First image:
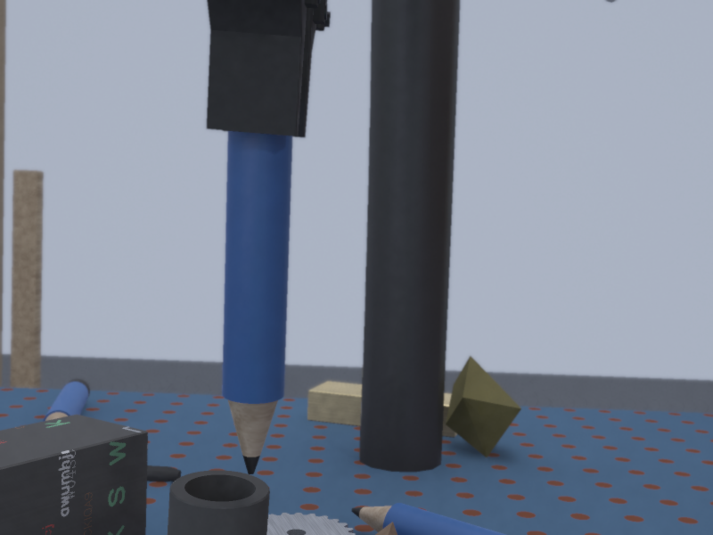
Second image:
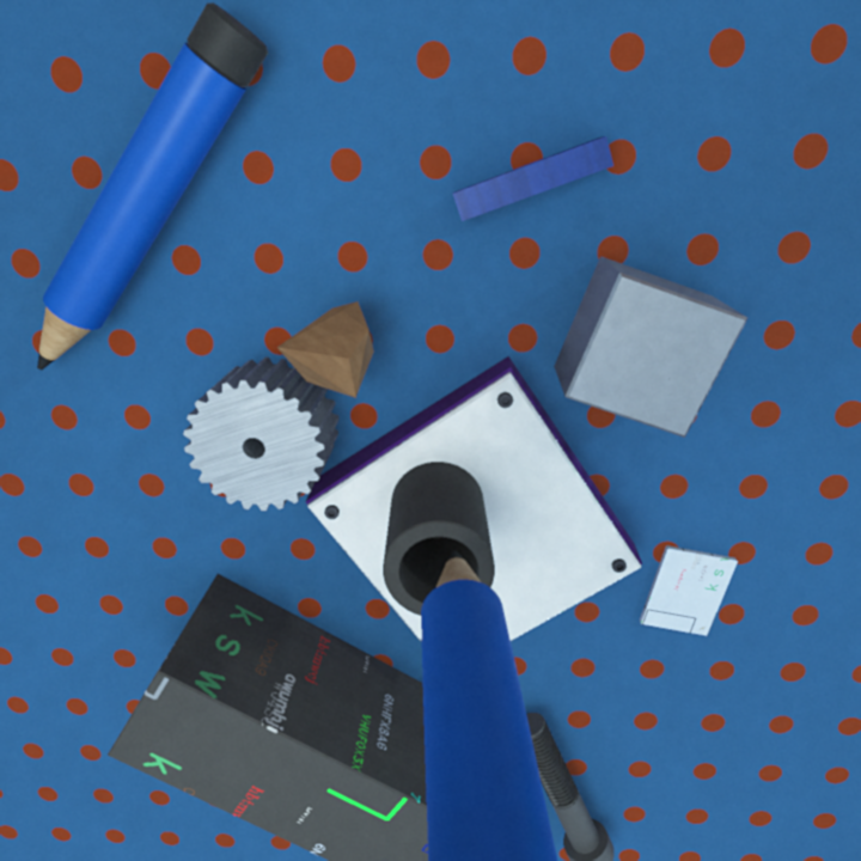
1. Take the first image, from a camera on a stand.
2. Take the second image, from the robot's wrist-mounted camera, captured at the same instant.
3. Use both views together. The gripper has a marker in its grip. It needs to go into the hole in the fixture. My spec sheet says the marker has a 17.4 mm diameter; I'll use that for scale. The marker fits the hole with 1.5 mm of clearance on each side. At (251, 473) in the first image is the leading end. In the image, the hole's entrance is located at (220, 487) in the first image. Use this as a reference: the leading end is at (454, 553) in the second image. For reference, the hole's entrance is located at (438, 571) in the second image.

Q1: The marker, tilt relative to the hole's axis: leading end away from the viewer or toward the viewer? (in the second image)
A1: Toward
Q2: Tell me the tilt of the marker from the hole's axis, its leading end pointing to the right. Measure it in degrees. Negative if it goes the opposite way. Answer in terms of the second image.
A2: -1.8
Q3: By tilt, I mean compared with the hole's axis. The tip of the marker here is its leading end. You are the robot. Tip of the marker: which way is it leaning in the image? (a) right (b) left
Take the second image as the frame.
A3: b
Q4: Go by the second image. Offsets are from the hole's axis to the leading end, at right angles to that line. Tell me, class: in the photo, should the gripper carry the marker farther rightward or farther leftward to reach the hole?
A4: It should carry it farther leftward.
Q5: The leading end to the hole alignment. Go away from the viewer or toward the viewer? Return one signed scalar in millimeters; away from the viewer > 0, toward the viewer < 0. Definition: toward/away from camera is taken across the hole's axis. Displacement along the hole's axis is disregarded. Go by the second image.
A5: 8.9
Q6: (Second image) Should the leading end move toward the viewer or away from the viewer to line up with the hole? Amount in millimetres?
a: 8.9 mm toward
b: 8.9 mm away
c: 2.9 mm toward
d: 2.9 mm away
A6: b
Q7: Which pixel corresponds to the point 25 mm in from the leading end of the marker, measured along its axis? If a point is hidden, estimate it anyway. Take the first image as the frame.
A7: (253, 388)
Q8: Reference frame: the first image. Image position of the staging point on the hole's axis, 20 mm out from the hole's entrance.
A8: (224, 421)
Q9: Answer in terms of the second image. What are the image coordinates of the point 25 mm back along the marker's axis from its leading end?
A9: (462, 619)
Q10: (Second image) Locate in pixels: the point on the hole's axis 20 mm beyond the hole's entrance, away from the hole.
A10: (439, 619)
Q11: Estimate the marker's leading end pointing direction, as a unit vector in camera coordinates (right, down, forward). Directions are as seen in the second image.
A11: [-0.03, -0.37, 0.93]
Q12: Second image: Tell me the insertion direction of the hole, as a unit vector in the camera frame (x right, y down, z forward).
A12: [0.00, -0.34, 0.94]
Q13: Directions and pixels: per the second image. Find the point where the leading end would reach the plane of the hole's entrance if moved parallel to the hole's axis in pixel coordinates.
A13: (453, 540)
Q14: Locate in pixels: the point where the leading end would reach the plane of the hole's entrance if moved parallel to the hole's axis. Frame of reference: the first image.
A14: (249, 495)
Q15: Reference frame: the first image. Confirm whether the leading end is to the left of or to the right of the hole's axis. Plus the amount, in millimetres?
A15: 8.5 mm right
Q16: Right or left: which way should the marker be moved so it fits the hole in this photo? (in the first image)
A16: left
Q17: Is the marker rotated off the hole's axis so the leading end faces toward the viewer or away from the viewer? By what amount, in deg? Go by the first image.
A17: 1.6° away
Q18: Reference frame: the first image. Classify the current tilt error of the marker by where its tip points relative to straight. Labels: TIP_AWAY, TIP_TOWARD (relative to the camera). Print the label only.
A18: TIP_AWAY
